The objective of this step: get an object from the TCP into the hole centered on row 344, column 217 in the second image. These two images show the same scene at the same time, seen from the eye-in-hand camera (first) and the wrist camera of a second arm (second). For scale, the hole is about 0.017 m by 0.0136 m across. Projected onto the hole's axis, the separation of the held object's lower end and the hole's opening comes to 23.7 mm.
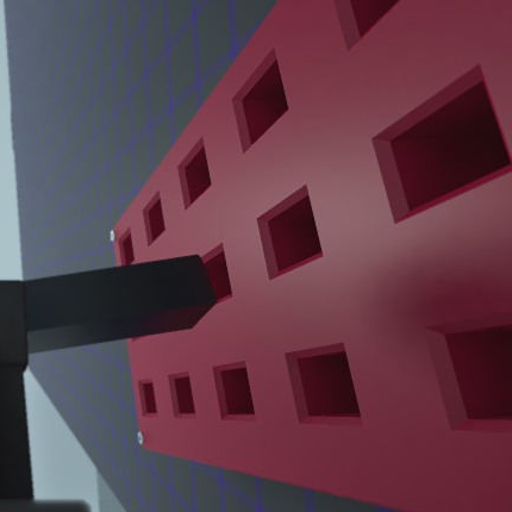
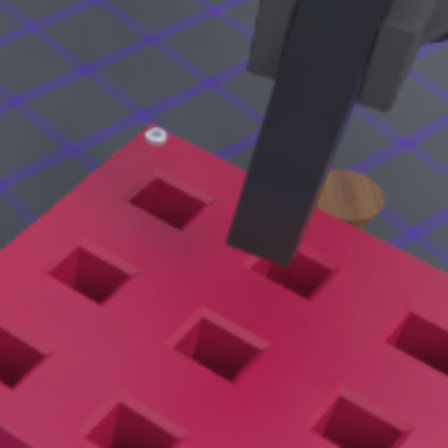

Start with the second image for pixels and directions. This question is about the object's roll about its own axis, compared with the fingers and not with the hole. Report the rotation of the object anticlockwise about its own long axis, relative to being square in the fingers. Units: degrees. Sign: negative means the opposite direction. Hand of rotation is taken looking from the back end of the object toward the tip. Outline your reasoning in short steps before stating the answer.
Across its tip, its midline runs from [235, 233] to [291, 254]
Square in the fingers, that would run from [236, 233] to [291, 254]
So it's rolled about 0°
=> 0
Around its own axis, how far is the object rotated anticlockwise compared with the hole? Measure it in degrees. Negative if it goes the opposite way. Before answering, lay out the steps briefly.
Across its tip, its midline runs from [235, 233] to [291, 254]
Matched to the hole, that would run from [238, 230] to [288, 257]
So it's rolled about 12° anticlockwise
=> 12
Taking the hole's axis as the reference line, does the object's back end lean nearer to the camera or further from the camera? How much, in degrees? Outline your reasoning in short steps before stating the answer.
If it were straight, the object would be seen about 48° from end-on
It's seen about 52° from end-on
Its back end leans 52 - 48 = 4° further from the camera, so its tip points nearer to the camera
=> 4 degrees further
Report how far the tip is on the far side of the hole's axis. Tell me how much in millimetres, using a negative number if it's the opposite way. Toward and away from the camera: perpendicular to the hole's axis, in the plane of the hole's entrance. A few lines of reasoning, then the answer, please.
The second image: tip at [263, 244], hole at [217, 344]
The first image: tip at [198, 292], hole at [286, 235]
Let g be the gap along the axis, d the offset away from the second image's camera, and s the offset to the right in the second image
s ≈ 3.9 mm
In the second image it looks 24.8 mm out along the axis: 0.68 g + 0.73 d - 0.01 s = 24.8
In the first image it looks 17.5 mm out along the axis: 0.84 g - 0.34 d + 0.42 s = 17.5
Solving: g = 23.7 mm, d = 11.9 mm
=> 11.9
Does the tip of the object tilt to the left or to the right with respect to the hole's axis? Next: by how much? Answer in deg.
2 degrees left
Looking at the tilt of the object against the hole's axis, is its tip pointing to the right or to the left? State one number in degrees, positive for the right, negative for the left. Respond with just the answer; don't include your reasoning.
-2
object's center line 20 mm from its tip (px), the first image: [113, 305]
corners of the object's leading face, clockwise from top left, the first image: [201, 258], [217, 300], [195, 323], [181, 285]
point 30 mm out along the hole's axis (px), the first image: [162, 244]
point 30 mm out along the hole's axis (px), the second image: [242, 254]
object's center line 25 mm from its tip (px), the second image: [294, 153]
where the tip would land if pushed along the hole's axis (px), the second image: [242, 314]
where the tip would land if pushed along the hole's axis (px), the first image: [299, 285]
